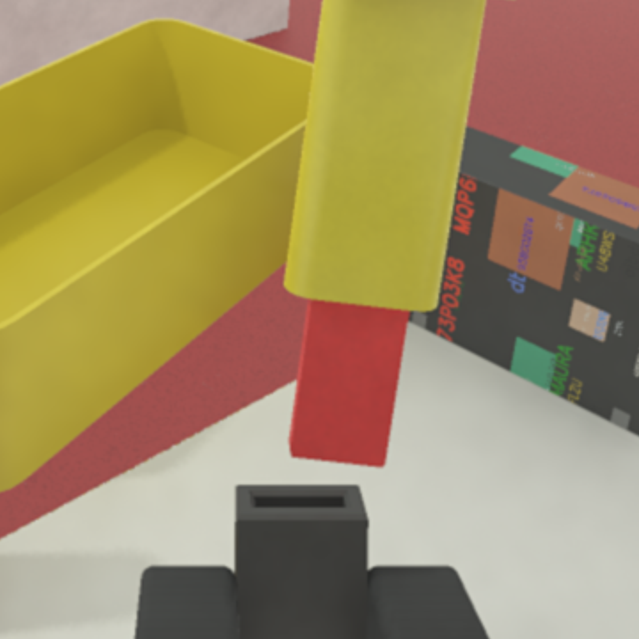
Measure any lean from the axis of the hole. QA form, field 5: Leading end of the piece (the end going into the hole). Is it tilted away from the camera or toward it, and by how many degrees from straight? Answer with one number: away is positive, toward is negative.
2°

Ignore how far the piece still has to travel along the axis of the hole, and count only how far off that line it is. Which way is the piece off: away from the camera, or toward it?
toward

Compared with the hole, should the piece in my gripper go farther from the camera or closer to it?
It should go farther from the camera.

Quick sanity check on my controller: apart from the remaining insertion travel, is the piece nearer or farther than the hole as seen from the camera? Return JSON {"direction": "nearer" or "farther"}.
{"direction": "nearer"}

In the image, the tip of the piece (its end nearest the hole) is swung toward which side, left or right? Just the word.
left

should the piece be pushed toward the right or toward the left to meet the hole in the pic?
toward the left
